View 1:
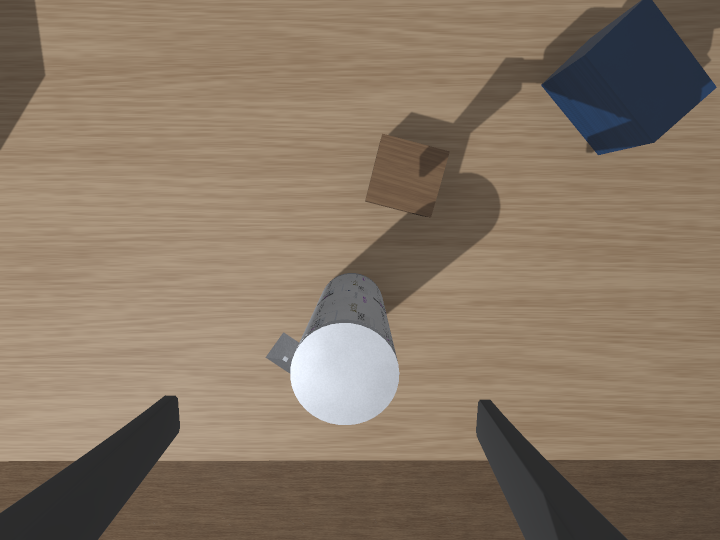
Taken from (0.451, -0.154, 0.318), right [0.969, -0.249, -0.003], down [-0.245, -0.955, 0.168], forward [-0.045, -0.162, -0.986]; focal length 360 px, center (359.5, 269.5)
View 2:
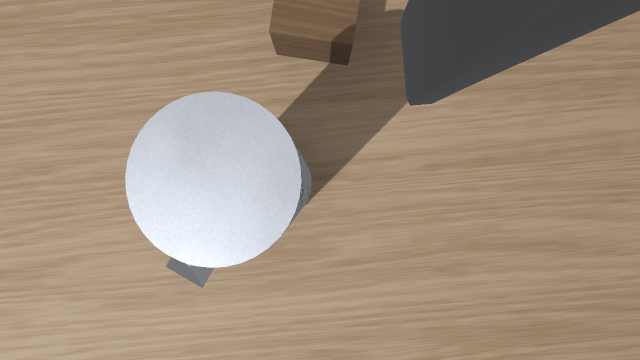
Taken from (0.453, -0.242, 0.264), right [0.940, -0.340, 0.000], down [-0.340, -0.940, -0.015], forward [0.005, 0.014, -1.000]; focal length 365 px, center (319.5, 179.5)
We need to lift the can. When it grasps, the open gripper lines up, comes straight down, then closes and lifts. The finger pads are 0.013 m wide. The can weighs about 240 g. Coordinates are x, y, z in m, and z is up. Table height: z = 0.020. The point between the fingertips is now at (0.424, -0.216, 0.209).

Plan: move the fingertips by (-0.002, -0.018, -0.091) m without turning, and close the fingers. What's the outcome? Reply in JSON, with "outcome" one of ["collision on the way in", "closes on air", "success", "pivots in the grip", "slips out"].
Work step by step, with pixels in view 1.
Open fingertips: (263, 354) and (430, 356)
Their height above the table: 0.098 m
Way in: clear.
The fingers overlap it by 0.036 m from their tips.
Width at the pads: 0.052 m
Once gripped, the pads press on it head-on.
Weight: about 240 g
Center of mass: (349, 329), 0.005 m horizontally from the middle of where it's gripped
The pads can hold that.
Answer: {"outcome": "success"}

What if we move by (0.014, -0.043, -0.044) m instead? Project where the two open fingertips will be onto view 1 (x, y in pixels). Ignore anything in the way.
(284, 435) and (493, 438)

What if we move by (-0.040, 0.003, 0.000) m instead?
(61, 433) and (356, 437)

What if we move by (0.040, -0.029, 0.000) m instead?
(319, 462) and (610, 466)
